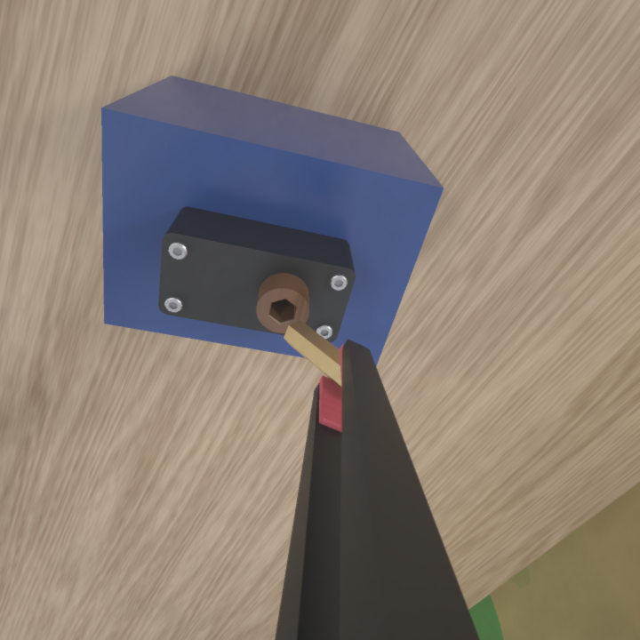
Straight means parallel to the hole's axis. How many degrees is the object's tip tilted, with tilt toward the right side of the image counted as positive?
-34°
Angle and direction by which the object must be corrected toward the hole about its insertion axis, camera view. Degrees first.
15° counterclockwise
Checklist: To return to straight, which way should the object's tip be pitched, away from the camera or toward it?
The tip should be pitched 5° toward the camera.
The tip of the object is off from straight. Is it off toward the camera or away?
away
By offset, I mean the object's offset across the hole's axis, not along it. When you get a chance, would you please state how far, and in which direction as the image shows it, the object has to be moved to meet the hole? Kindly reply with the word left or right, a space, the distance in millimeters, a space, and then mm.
left 4.2 mm
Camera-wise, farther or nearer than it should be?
Farther
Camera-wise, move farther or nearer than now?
Nearer
